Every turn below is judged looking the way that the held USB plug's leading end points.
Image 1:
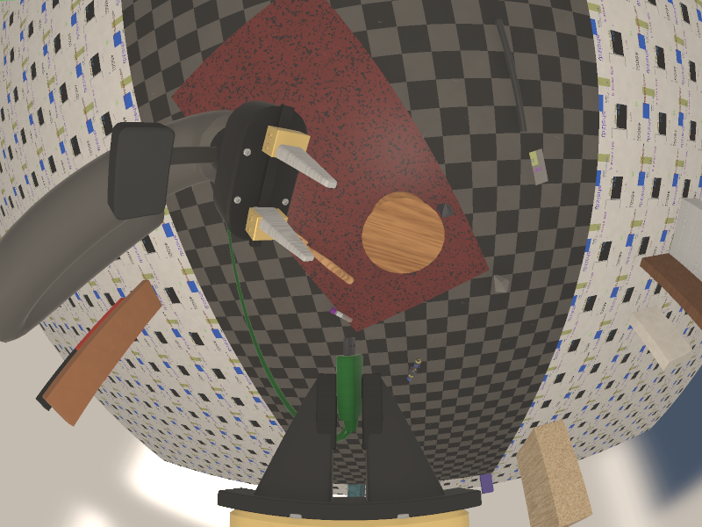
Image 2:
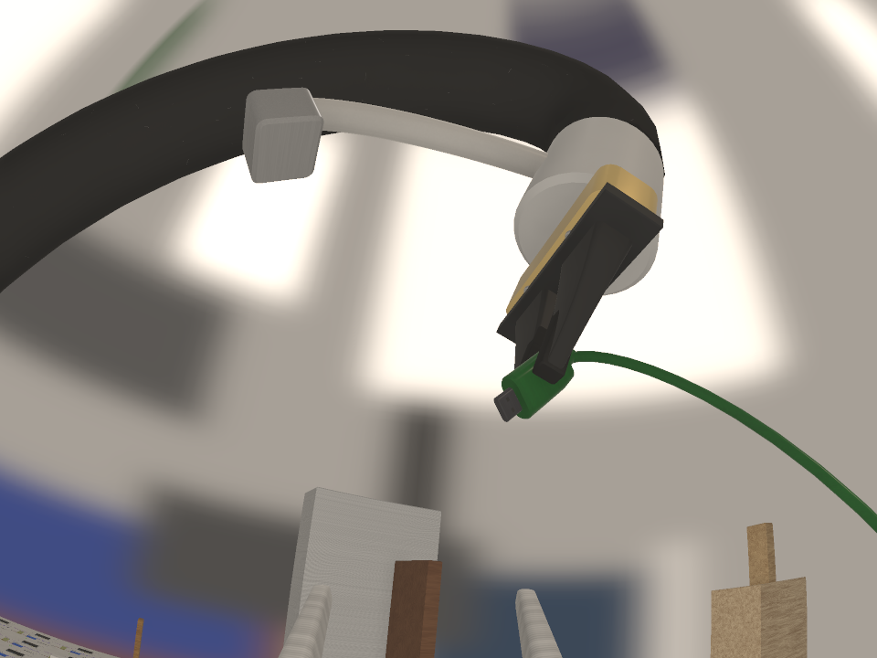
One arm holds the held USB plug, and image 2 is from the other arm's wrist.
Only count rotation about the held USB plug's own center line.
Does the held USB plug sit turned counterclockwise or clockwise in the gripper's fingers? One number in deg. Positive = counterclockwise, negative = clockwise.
22
